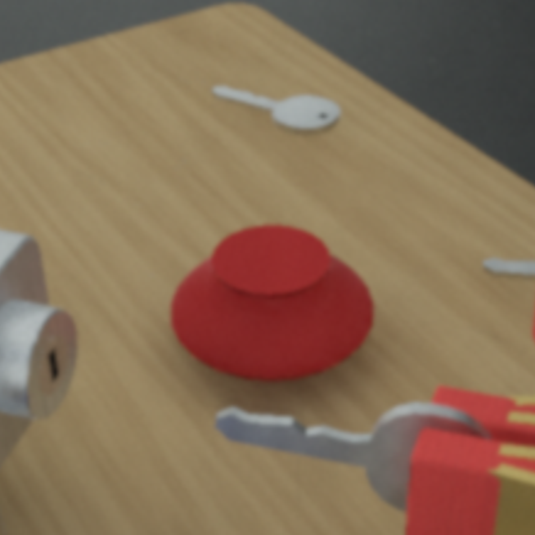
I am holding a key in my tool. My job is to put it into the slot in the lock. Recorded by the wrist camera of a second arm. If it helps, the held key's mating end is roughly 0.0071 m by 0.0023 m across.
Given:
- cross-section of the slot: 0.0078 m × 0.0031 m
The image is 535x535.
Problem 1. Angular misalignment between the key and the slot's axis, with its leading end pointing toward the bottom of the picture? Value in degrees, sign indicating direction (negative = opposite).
1.2

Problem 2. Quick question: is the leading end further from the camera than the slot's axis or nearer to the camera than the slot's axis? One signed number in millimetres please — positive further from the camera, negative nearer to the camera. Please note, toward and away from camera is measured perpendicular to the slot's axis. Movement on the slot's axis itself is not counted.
-1.8

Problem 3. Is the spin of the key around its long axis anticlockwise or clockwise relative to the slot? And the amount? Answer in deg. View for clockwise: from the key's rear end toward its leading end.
Hard to tell from this view: probably between 21.0° clockwise and 12.0° anticlockwise. I'd look again from closer, or from another side.

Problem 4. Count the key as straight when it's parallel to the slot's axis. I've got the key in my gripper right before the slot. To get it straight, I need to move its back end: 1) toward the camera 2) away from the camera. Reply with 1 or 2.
1

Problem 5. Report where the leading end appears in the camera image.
(216, 419)

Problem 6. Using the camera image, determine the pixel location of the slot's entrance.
(53, 364)

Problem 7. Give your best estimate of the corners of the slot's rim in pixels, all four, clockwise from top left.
(54, 346), (59, 374), (52, 383), (47, 355)

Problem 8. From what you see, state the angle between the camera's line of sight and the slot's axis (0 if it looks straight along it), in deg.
65.5

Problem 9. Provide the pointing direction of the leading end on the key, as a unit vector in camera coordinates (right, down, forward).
[-0.97, -0.17, 0.19]

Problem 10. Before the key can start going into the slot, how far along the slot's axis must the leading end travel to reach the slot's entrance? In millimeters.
37.9 mm

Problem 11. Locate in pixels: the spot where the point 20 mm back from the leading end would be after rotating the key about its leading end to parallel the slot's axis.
(314, 441)

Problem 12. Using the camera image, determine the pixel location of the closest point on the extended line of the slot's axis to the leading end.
(223, 401)
